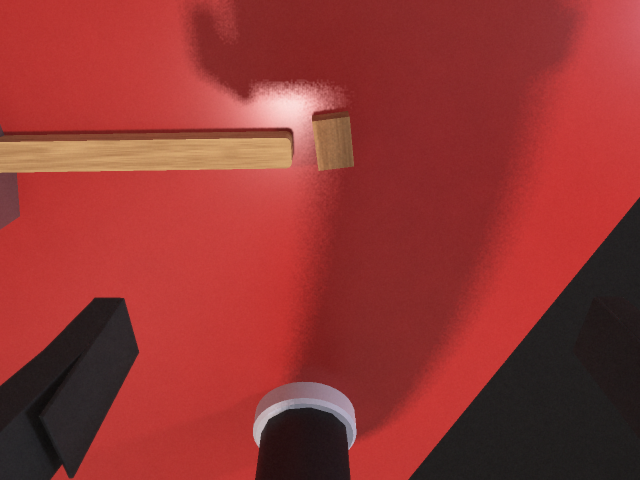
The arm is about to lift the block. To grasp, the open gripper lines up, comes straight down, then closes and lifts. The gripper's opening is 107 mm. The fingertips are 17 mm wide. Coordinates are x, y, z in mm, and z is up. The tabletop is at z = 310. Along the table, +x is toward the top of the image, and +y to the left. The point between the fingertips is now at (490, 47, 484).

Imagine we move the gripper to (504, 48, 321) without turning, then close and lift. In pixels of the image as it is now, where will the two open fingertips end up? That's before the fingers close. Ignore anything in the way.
(237, 116) and (425, 116)

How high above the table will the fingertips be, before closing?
11 mm

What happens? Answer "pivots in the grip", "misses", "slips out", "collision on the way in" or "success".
success
